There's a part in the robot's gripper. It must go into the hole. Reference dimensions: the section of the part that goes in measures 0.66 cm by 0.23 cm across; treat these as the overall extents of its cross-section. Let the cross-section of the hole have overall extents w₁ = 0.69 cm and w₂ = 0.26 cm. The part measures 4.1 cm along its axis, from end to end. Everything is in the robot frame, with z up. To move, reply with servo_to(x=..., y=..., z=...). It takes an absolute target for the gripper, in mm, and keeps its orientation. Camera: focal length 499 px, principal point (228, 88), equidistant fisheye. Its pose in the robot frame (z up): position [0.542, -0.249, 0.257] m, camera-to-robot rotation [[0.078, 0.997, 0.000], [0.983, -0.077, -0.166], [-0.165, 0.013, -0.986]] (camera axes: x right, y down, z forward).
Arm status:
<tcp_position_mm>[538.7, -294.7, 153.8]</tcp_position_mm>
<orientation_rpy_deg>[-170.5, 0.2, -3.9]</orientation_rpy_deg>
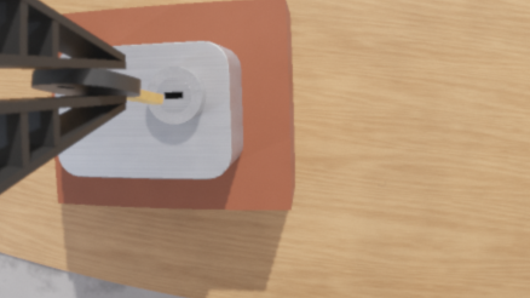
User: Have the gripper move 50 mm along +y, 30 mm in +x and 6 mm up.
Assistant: servo_to(x=568.7, y=-244.7, z=159.8)
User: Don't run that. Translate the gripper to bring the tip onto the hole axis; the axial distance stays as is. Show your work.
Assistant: Now at [538.7, -294.7, 153.8]
Move by [-0.9, -7.0, 0.0]
x: 538.7 - 0.9 = 537.8
y: -294.7 - 7.0 = -301.7
z: 153.8 + 0.0 = 153.8
=> servo_to(x=537.8, y=-301.7, z=153.8)
